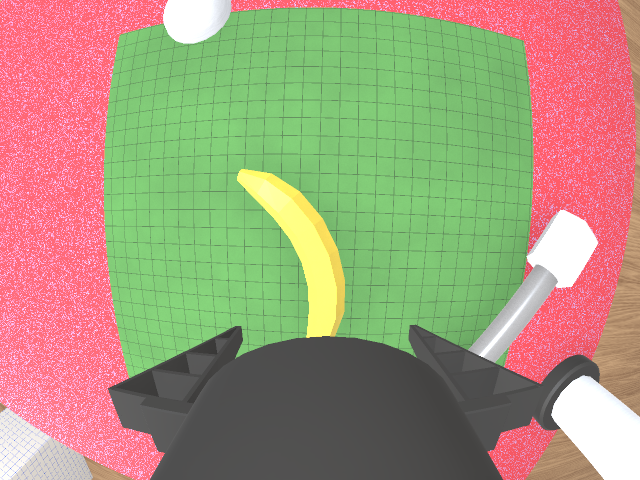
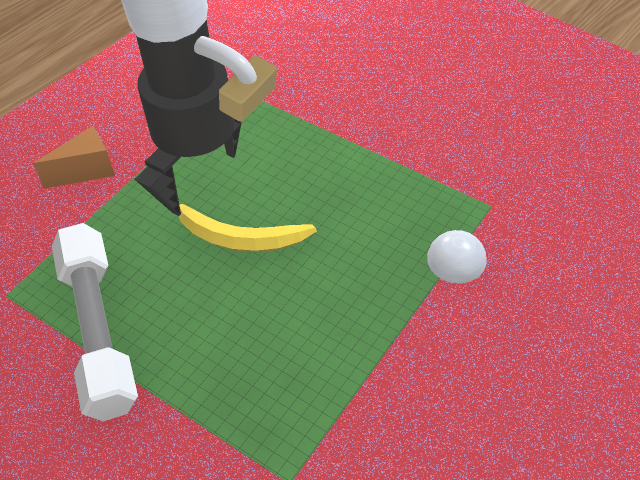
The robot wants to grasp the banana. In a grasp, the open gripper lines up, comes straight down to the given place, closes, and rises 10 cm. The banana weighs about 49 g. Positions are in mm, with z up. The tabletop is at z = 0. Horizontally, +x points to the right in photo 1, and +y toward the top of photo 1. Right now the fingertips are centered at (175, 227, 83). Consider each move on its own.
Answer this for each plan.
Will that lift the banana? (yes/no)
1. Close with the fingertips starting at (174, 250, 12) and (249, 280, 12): no
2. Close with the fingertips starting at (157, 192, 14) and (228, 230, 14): no
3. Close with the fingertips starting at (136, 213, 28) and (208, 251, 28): no
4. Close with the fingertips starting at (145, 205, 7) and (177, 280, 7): yes
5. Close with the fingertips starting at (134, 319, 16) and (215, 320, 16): no
